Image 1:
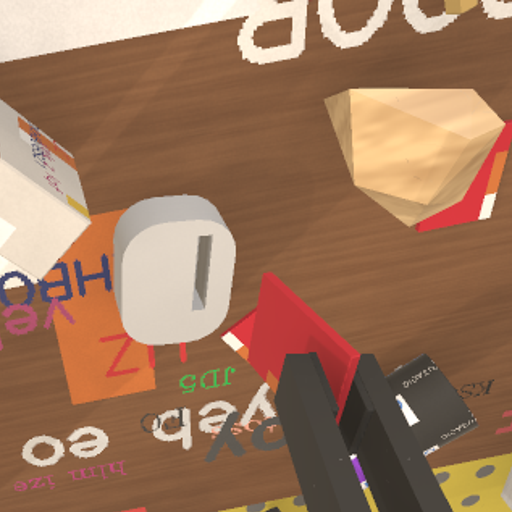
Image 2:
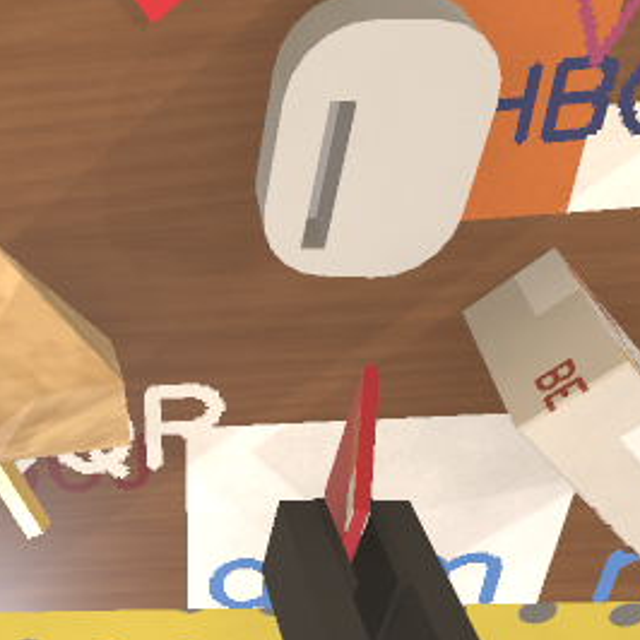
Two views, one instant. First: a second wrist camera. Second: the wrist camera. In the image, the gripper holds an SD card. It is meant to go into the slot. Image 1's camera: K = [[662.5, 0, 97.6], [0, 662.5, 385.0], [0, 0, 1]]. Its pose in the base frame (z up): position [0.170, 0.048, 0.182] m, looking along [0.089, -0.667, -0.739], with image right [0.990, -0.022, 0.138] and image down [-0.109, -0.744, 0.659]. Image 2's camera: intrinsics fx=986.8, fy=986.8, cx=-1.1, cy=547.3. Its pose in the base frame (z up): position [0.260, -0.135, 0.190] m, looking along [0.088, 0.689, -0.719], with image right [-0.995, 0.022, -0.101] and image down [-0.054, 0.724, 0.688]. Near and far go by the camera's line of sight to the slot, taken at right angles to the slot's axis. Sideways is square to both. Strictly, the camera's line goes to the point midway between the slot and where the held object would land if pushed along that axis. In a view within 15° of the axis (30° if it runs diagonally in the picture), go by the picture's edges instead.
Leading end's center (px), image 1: [258, 317]
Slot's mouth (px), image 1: [201, 274]
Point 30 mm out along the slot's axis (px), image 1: [230, 334]
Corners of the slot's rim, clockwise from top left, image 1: [198, 236], [212, 235], [205, 309], [191, 310]
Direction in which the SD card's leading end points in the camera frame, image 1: [-0.33, -0.61, 0.72]
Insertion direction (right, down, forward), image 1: [-0.14, -0.66, 0.74]
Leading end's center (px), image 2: [350, 430]
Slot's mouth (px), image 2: [327, 179]
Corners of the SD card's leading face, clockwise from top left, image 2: [364, 364], [379, 366], [338, 490], [325, 488]
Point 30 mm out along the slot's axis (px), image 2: [354, 261]
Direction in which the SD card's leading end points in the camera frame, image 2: [0.29, -0.68, 0.67]
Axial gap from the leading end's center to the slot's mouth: 48 mm
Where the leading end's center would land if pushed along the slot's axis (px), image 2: [311, 276]
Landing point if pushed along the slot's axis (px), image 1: [204, 218]
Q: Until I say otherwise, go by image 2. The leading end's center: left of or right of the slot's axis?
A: Left
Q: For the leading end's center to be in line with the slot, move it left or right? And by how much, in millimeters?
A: 7 mm right
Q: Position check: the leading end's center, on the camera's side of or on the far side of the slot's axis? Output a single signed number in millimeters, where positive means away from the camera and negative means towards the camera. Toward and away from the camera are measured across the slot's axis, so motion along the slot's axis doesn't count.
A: 17
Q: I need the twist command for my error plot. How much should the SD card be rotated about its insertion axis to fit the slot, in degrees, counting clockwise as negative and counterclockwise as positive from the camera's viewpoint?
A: 2°
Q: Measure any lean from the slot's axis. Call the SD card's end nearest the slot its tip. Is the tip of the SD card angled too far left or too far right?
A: Too far right
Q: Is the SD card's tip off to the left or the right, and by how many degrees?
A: The right, 11°
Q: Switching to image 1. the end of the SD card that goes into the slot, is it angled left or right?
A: left
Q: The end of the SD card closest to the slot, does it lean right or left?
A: It leans left.
